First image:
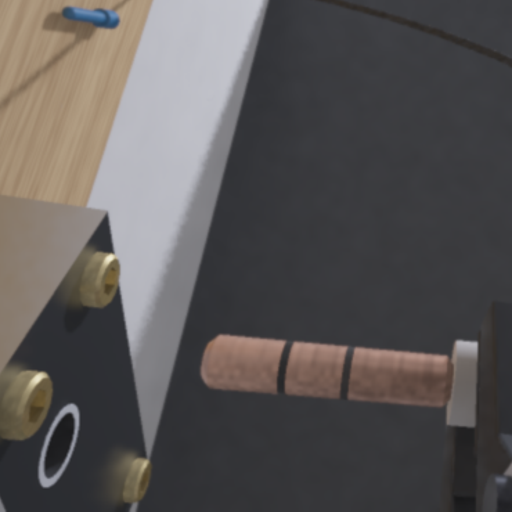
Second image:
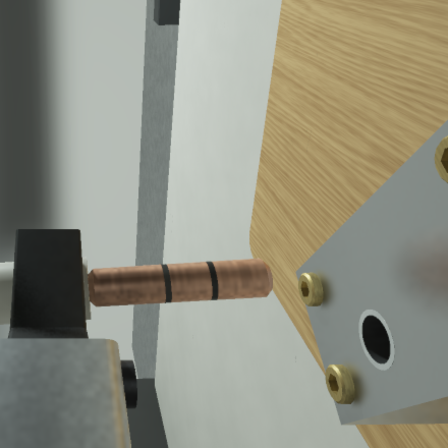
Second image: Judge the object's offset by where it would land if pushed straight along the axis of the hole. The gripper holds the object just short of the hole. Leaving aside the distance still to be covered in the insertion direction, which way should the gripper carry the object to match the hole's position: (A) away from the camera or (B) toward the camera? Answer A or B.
B
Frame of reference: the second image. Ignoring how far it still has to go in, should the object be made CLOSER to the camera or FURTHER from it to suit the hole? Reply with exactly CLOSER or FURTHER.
CLOSER
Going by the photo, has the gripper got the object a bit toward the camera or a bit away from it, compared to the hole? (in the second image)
A bit away from the camera, 6 mm.
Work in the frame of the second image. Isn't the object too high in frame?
Yes
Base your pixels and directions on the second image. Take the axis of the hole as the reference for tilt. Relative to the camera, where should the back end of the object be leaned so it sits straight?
Toward the camera
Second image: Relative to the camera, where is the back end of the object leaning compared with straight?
Away from the camera
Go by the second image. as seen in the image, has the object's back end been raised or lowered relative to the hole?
it's been lowered.
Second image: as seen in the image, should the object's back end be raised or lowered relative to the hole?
it should be raised.
